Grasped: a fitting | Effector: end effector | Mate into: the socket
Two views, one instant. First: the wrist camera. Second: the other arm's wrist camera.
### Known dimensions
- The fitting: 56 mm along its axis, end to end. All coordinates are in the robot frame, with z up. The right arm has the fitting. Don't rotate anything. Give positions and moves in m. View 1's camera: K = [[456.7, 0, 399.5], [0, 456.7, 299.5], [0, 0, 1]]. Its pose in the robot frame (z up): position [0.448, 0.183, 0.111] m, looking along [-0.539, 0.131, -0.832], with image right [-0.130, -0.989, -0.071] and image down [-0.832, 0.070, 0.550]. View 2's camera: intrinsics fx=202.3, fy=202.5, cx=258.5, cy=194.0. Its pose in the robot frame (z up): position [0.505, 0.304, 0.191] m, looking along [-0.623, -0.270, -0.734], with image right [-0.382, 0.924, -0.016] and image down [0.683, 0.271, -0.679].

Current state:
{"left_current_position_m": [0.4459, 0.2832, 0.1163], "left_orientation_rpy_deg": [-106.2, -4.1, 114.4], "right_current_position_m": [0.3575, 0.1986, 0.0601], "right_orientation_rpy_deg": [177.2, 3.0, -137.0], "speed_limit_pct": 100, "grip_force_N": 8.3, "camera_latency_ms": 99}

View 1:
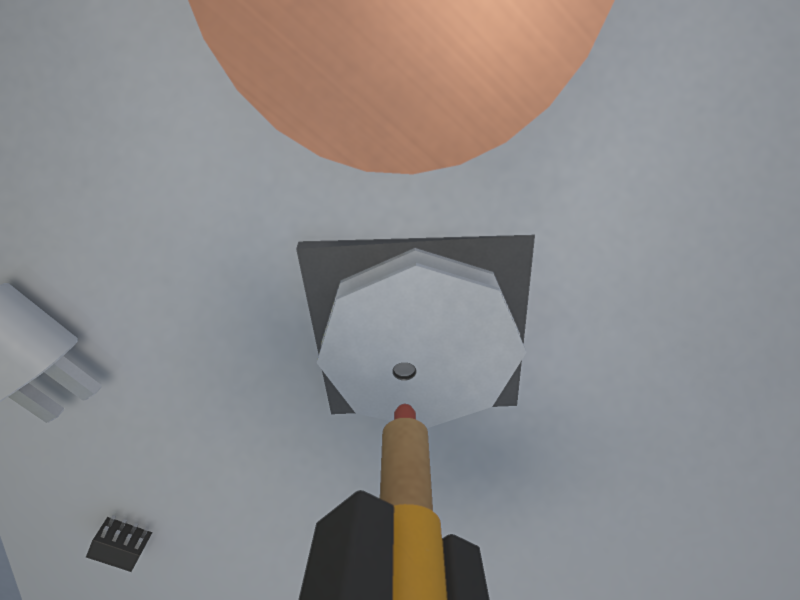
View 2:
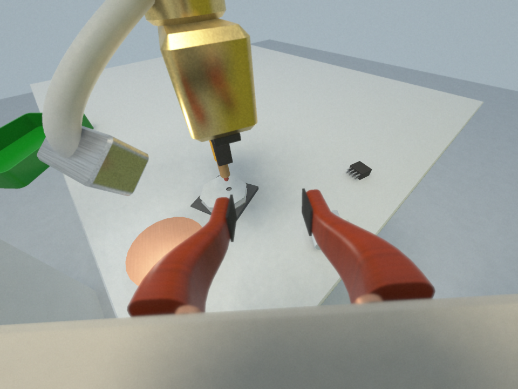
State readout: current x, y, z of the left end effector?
[0.4459, 0.2832, 0.1163]
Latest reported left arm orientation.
[-106.2, -4.1, 114.4]
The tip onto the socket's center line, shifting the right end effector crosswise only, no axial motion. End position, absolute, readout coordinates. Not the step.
[0.3575, 0.1986, 0.0601]
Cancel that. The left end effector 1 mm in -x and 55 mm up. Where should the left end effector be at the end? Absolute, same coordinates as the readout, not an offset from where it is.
[0.4449, 0.2832, 0.1713]
